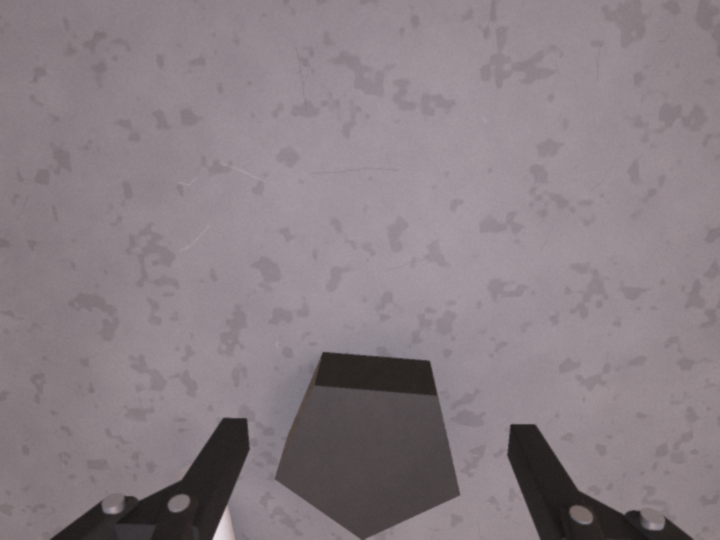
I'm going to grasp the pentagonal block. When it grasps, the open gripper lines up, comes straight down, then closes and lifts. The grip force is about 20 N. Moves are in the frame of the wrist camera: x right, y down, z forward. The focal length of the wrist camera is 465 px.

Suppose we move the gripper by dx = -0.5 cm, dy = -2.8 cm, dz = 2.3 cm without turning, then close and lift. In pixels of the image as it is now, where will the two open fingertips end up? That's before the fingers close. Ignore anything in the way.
(249, 331) and (472, 335)

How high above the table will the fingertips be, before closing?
0.6 cm

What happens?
The fingers miss it, and close on air.

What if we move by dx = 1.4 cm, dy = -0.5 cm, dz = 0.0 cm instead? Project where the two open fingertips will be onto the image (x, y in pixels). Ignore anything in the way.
(294, 417) and (556, 423)

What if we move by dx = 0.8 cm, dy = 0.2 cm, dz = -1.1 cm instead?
(266, 454) and (548, 461)

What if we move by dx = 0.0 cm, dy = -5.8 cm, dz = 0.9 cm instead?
(255, 246) and (499, 248)

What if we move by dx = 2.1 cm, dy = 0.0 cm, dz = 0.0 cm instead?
(316, 434) and (577, 440)

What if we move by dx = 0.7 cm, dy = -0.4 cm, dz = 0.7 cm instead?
(275, 414) and (523, 419)
